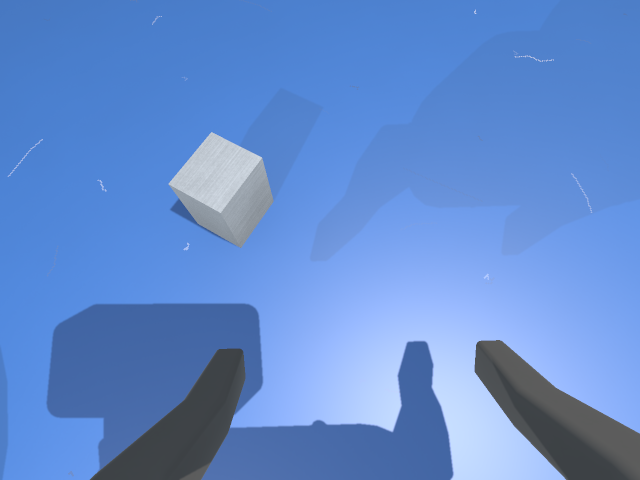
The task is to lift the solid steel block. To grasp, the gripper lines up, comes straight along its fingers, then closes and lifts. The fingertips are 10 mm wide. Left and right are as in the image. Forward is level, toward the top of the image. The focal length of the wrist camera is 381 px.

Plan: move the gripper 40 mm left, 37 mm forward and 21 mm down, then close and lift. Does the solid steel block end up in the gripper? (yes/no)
no

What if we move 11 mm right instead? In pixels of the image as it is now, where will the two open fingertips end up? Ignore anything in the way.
(284, 365) and (515, 357)

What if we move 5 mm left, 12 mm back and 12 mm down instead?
(233, 410) and (450, 403)
